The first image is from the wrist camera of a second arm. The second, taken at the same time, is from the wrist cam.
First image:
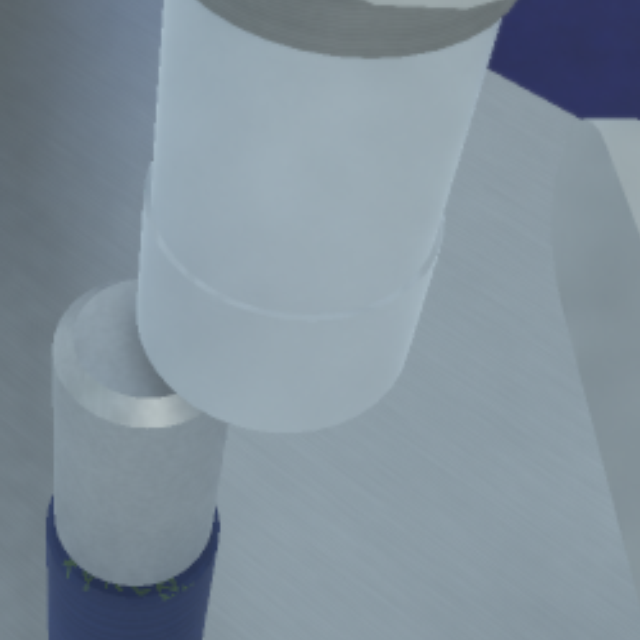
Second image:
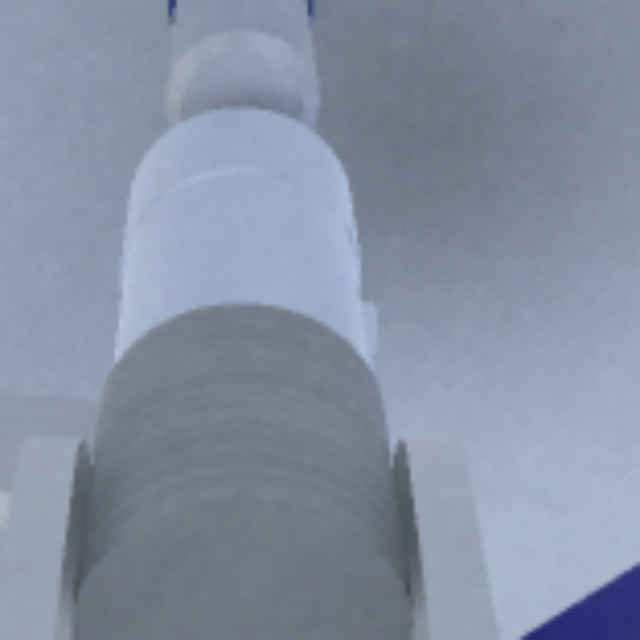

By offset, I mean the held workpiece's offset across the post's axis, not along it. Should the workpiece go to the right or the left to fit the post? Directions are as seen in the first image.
It should go to the left.
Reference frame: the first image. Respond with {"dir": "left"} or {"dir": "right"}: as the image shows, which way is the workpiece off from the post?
{"dir": "right"}
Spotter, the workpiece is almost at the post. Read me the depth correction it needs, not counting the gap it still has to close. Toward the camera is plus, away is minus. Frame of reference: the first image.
+2.8 mm
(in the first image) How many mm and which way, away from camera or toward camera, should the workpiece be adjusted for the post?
2.8 mm toward the camera.
